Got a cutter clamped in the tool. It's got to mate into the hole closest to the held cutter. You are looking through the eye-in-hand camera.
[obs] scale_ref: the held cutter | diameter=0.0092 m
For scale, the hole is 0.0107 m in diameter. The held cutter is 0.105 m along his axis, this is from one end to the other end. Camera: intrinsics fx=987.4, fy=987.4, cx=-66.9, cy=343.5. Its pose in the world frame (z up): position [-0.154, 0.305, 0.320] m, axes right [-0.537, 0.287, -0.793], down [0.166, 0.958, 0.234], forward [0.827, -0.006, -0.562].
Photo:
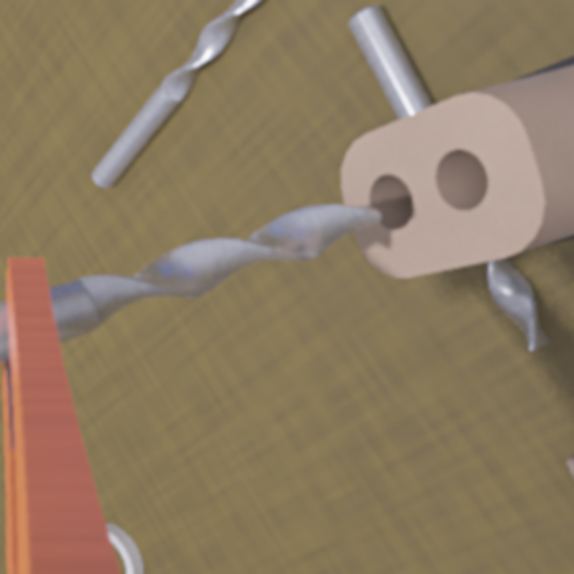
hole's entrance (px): x=390, y=202
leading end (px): x=362, y=216
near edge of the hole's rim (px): x=412, y=195
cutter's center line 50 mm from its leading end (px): x=124, y=292
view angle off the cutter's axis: 49°
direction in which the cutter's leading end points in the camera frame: [0.91, -0.29, 0.29]
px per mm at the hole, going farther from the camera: 4.1
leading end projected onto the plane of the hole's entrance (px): x=409, y=202
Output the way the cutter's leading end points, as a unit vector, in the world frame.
[-0.29, -0.02, -0.96]
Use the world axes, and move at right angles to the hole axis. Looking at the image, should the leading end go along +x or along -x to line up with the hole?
+x
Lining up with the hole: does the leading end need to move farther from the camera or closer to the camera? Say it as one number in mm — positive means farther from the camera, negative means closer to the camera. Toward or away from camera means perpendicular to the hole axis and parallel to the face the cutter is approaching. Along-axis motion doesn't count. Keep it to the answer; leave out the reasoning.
4.4
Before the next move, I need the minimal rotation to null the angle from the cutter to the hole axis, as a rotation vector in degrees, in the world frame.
[1, 0, 0]
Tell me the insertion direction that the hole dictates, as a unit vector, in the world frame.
[-0.29, 0.00, -0.96]
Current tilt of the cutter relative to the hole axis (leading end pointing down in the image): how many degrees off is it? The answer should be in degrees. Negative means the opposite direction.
-1
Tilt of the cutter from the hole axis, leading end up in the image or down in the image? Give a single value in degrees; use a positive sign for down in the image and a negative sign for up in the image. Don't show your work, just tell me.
-1
